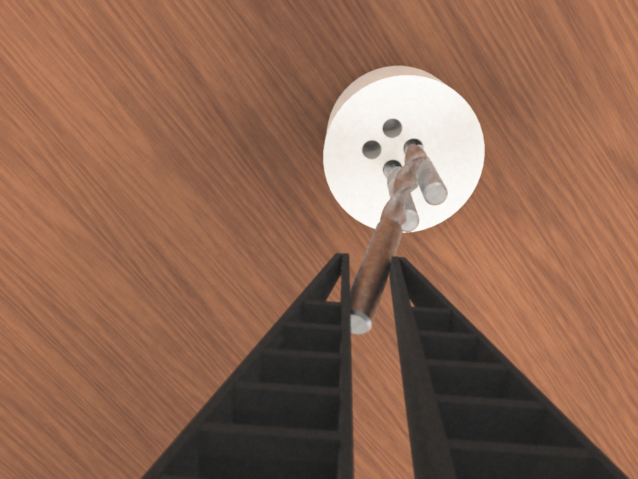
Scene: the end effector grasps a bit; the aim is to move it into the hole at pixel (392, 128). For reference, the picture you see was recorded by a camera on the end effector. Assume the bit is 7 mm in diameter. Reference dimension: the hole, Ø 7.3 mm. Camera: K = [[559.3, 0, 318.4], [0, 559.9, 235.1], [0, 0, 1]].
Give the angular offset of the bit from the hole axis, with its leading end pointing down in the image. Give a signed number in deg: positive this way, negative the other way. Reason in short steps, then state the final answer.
Leading end at (418, 151)
50 mm back along its center line: (383, 245)
If it were straight, that would be at (443, 200)
The difference has a component of 50.4 px down in the image
At about 3.9 px/mm, that's 50.4 / 3.9 = 12.9 mm
Its tail end leans asin(12.9 / 50) = 15° that way, so its leading end points up in the image
Final answer: -15

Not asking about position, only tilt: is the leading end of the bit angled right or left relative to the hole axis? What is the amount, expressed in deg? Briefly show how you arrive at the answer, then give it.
Leading end at (418, 151)
50 mm back along its center line: (383, 245)
If it were straight, that would be at (443, 200)
The difference has a component of 54.5 px left
At about 4.18 px/mm, that's 54.5 / 4.18 = 13.0 mm
Its tail end leans asin(13.0 / 50) = 15° that way, so its leading end points right
Final answer: Right, 15 deg
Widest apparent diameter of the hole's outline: 20 px
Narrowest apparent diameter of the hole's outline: 19 px
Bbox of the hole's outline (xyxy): [382, 118, 402, 138]
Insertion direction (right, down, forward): [0.05, -0.37, 0.93]
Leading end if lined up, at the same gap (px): (401, 151)
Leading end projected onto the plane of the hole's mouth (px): (406, 128)
